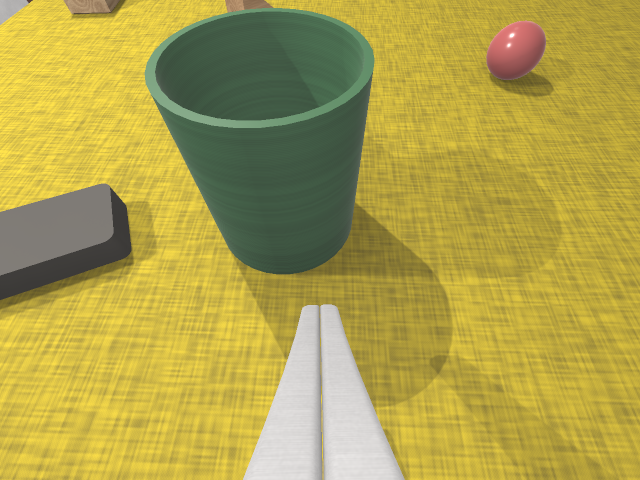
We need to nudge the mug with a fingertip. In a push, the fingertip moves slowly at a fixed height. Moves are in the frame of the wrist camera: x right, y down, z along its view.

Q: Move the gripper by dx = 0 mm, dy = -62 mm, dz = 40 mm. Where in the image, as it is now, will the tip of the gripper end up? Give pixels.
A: [319, 161]

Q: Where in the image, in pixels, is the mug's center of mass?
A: [273, 161]

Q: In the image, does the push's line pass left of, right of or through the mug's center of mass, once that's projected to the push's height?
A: Right of it

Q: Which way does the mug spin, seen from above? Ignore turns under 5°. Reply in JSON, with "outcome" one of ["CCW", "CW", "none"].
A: {"outcome": "CCW"}

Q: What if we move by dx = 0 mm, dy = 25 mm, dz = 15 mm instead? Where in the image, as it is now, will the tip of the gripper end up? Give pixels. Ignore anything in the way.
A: [319, 363]

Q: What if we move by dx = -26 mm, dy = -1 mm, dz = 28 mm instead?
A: [261, 294]
